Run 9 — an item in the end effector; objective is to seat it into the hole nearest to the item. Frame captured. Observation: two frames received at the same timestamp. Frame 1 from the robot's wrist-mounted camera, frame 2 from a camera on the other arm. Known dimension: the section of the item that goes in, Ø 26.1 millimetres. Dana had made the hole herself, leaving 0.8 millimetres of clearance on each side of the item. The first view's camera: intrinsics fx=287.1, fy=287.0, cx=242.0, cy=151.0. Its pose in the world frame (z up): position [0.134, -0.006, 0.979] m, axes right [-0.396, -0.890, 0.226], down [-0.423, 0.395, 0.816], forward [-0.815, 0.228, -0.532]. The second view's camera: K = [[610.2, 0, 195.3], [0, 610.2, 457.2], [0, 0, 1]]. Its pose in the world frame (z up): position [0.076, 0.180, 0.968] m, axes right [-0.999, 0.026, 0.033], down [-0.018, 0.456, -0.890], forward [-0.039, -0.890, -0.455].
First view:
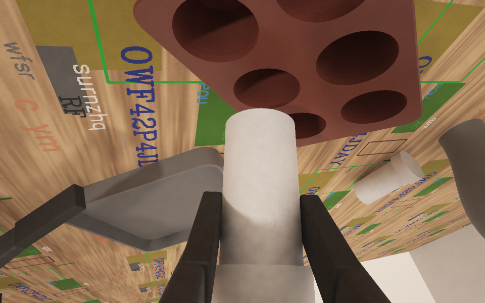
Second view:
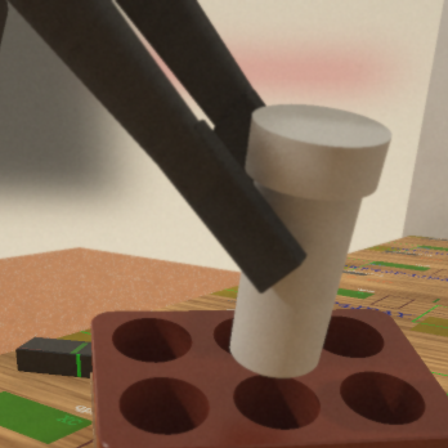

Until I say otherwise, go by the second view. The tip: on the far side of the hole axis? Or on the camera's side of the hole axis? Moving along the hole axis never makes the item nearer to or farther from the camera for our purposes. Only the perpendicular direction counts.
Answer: camera's side
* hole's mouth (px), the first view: (266, 90)
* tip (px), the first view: (259, 124)
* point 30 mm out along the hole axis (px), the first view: (267, 156)
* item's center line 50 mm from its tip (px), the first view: (261, 266)
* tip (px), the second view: (273, 353)
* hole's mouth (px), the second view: (276, 400)
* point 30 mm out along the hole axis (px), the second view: (295, 316)
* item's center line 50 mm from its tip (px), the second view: (310, 175)
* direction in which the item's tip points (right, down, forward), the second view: [-0.09, 0.72, 0.69]
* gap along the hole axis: 18 mm
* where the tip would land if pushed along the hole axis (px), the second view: (263, 402)
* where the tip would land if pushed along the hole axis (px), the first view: (259, 85)
